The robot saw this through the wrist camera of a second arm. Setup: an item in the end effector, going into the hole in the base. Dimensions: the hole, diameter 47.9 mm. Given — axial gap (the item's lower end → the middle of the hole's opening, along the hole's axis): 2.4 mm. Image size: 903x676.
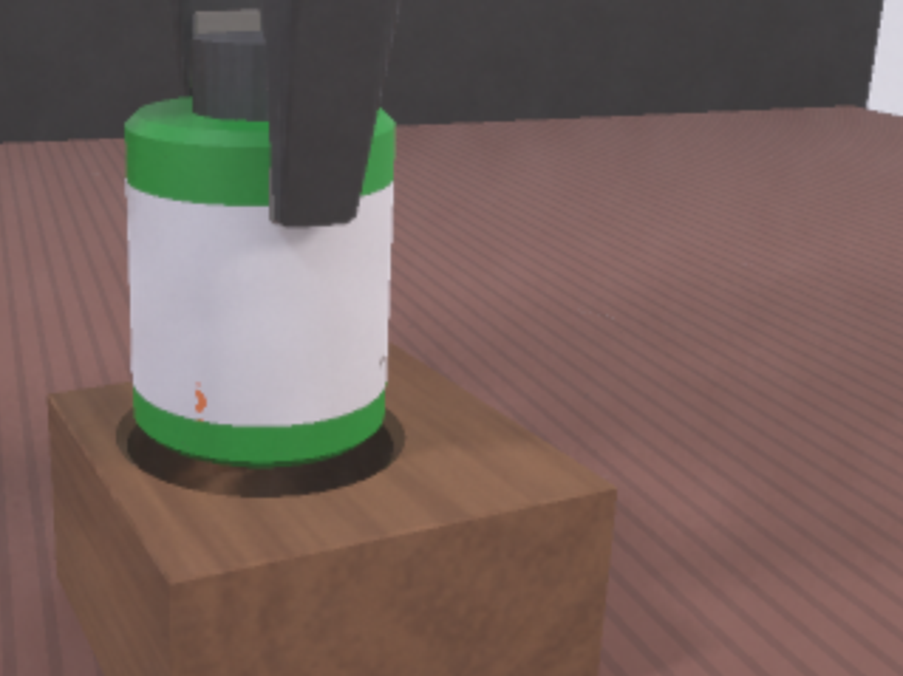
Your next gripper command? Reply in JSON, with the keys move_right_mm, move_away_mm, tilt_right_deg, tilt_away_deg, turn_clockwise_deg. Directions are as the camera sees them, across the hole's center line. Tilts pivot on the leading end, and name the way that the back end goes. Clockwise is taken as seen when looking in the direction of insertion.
{"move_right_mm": 0.2, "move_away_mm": -0.2, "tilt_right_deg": 0, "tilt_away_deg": 0, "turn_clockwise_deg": 0}
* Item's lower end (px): (258, 417)
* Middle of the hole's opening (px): (259, 429)
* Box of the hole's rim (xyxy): [127, 380, 393, 491]
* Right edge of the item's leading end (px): (372, 417)
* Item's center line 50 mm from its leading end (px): (259, 141)
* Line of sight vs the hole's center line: 66 degrees
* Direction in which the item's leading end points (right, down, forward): [0.01, 0.95, 0.30]
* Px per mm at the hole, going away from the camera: 2.3
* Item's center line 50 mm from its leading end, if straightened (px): (259, 141)
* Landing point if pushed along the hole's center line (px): (258, 429)
